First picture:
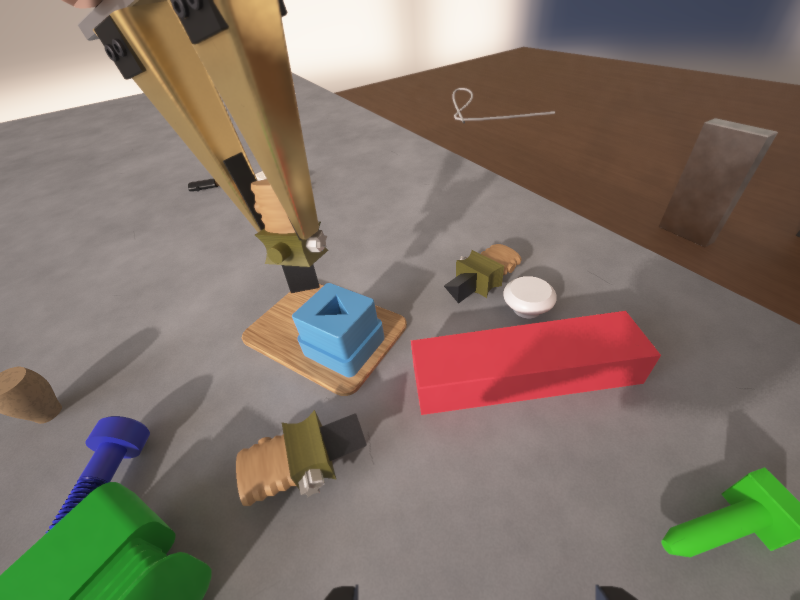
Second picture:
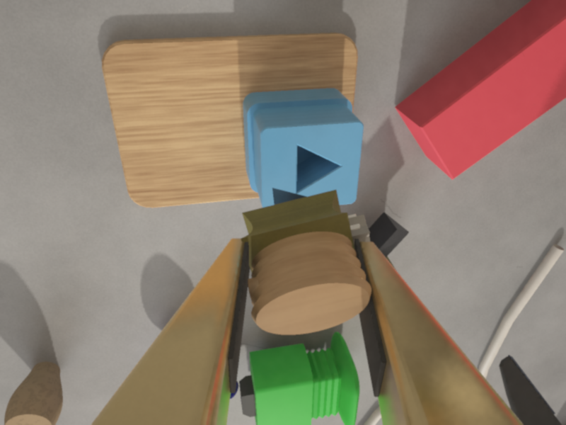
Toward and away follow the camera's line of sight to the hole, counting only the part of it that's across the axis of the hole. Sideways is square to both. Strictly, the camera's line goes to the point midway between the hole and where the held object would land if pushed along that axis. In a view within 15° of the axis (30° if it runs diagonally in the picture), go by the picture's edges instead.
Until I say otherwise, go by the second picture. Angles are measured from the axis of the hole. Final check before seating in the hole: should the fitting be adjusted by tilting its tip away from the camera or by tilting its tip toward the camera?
It should be adjusted by tilting its tip 10° toward the camera.

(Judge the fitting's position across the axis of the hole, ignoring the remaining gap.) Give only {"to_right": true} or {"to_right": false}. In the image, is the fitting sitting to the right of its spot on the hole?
{"to_right": false}

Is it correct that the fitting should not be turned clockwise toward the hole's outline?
No

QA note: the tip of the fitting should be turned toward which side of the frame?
Left

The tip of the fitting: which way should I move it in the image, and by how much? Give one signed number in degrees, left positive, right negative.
3°
